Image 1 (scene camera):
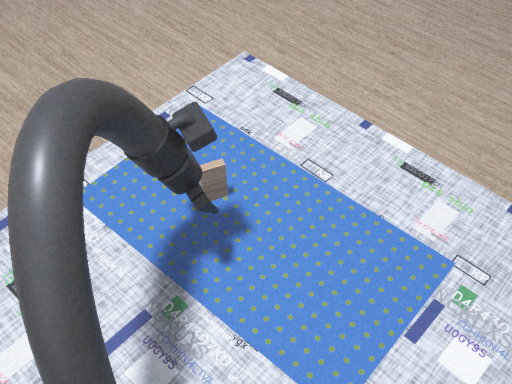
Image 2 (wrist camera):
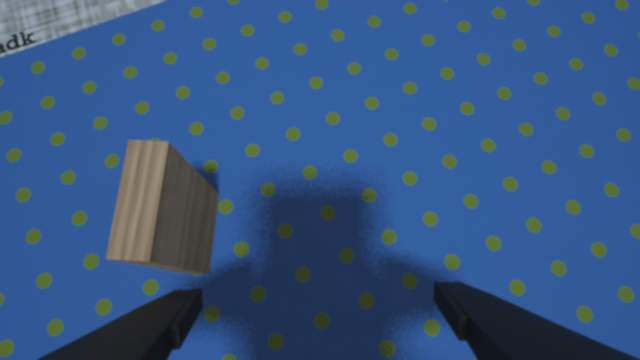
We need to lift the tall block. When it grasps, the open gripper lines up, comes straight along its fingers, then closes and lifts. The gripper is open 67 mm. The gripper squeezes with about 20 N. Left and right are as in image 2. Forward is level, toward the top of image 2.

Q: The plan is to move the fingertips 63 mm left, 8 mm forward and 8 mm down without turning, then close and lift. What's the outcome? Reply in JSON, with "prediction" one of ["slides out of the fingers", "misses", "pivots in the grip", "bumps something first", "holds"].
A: {"prediction": "misses"}
